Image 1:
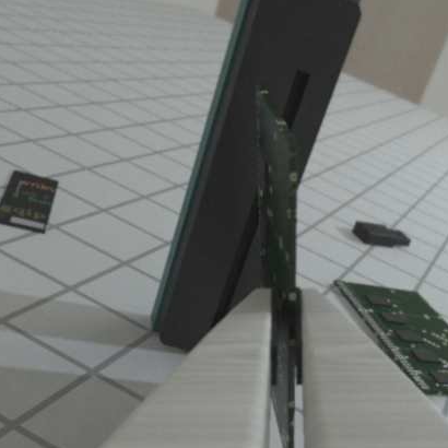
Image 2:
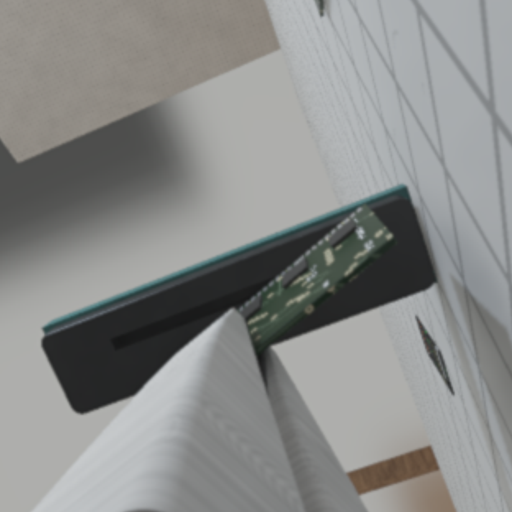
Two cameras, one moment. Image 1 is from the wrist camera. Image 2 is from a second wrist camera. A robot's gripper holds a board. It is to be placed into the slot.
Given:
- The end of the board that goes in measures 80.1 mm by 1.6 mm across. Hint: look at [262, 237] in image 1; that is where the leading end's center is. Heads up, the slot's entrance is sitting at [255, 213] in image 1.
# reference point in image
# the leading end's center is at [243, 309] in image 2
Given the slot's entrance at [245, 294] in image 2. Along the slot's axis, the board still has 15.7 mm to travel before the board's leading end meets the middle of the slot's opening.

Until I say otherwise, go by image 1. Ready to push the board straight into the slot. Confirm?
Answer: No. Turn the board 19° clockwise, as seen from its rear end. Then slide it straight in.
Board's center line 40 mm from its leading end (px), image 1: [285, 311]
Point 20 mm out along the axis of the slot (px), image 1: [267, 243]
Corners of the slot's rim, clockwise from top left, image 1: [297, 69], [310, 74], [221, 331], [210, 328]
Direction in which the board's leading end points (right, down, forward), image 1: [-0.17, -0.54, 0.82]
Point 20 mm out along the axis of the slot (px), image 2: [240, 311]
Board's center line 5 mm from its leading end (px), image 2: [242, 314]
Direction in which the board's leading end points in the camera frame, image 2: [0.04, -0.34, 0.94]
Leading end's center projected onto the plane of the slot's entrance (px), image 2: [247, 296]
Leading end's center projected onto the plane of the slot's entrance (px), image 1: [253, 214]

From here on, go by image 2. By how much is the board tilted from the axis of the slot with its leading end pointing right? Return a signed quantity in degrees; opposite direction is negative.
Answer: -1
